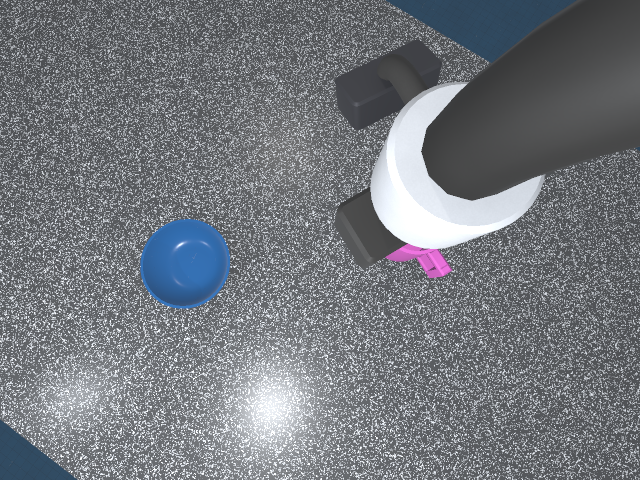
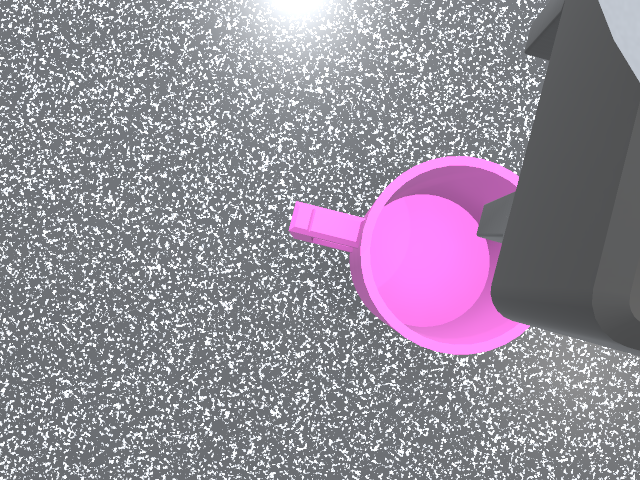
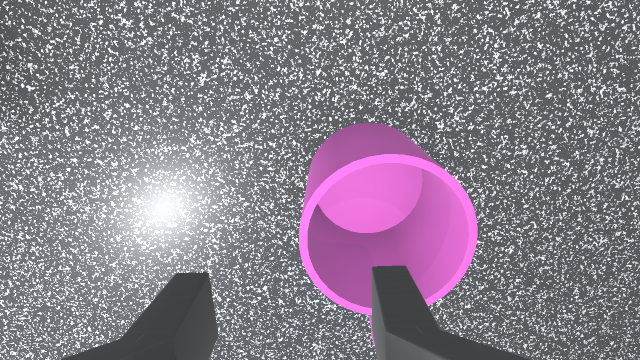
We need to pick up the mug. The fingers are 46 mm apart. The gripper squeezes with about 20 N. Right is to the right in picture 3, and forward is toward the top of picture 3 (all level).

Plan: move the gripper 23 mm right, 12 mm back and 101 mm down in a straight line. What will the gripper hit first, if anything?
The mug
